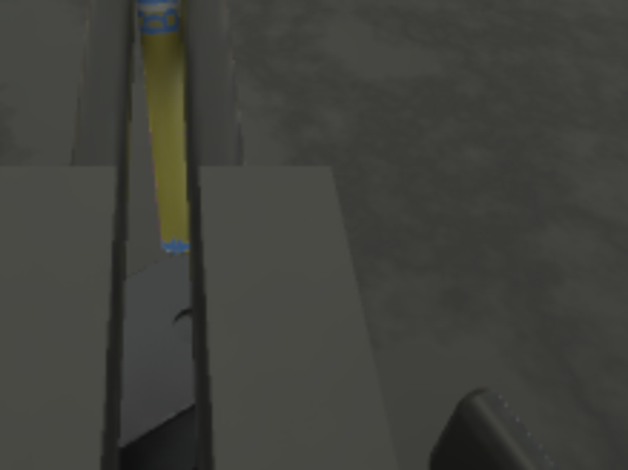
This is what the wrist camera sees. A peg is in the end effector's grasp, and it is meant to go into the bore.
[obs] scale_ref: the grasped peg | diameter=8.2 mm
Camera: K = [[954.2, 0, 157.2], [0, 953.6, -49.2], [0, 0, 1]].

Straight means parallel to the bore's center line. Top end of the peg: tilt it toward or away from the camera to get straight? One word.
toward
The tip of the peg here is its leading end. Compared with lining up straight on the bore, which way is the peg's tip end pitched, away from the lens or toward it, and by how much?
Toward the lens, 23°
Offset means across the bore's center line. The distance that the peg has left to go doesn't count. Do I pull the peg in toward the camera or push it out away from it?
Push it out away from the camera, 2.9 mm.
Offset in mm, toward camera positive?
2.9 mm
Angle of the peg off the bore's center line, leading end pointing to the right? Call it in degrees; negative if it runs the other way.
7
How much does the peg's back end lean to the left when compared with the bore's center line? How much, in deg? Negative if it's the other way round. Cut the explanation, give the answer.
7
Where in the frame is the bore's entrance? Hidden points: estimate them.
(194, 325)
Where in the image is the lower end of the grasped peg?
(181, 247)
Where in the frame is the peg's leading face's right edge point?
(197, 246)
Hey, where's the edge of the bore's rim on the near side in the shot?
(194, 344)
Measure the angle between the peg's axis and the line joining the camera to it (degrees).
66
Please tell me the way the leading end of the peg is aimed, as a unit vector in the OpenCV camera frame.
[0.10, 0.99, 0.12]
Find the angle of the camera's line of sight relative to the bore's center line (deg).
38
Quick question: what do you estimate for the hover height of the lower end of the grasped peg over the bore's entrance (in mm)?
27.4
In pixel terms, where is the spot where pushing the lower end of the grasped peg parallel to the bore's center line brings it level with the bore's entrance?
(180, 336)
